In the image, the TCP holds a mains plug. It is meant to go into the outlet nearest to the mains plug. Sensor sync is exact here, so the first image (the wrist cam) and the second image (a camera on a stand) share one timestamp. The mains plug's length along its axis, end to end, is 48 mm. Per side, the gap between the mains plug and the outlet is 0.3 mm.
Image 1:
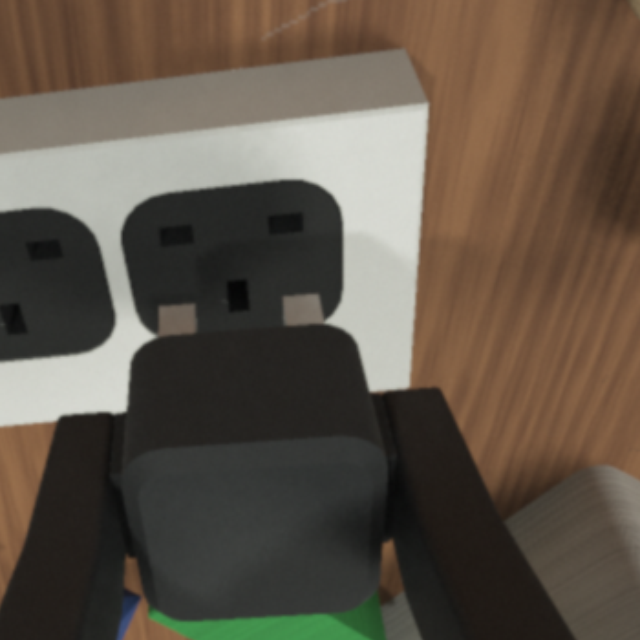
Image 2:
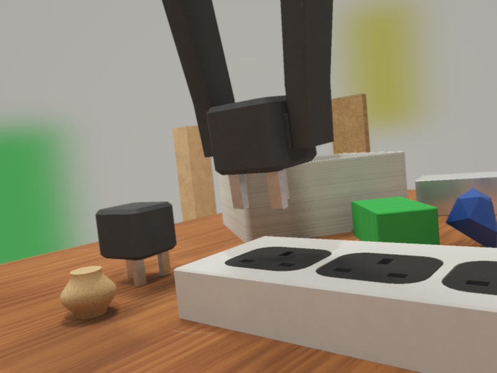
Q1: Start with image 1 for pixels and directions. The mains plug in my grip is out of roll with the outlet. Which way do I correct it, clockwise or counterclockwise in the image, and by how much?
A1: Counterclockwise, by 2°.
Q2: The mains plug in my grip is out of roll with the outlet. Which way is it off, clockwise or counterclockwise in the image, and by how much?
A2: Clockwise, by 2°.
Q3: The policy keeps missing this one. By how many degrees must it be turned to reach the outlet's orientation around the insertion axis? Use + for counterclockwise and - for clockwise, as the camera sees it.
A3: 2°
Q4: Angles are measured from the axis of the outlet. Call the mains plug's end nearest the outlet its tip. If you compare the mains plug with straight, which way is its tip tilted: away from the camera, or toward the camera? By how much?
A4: Away from the camera, 4 degrees
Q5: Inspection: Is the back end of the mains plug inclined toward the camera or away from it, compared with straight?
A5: The back end is inclined 4° toward the camera.
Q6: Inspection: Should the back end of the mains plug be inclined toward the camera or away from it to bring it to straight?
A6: The back end should be inclined 4° away from the camera.
